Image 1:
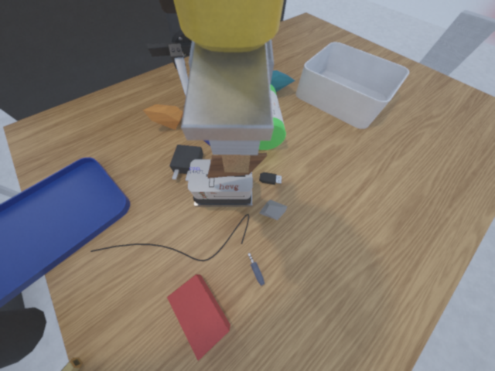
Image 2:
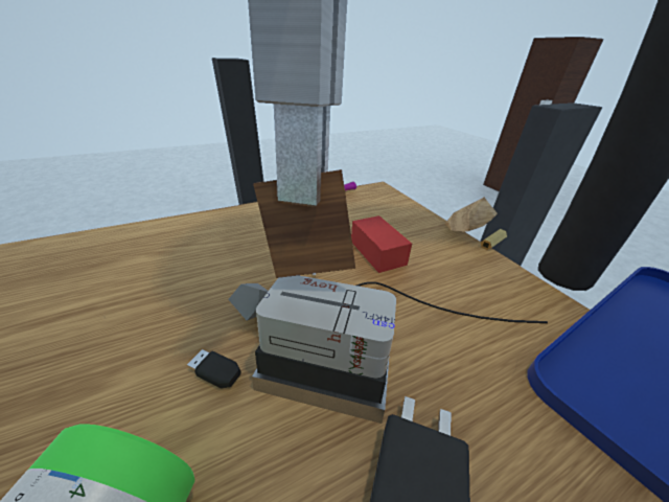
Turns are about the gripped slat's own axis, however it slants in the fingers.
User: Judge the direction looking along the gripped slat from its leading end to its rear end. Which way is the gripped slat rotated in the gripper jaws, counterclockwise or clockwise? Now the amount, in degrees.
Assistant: clockwise, 11°

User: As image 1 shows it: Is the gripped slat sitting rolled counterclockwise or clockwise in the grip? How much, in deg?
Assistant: counterclockwise, 11°

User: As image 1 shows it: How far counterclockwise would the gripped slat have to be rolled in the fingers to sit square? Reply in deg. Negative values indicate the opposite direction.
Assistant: -11

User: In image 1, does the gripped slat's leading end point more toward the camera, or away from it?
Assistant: away

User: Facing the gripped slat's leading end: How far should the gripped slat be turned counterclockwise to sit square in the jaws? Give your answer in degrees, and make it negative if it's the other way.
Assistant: 11
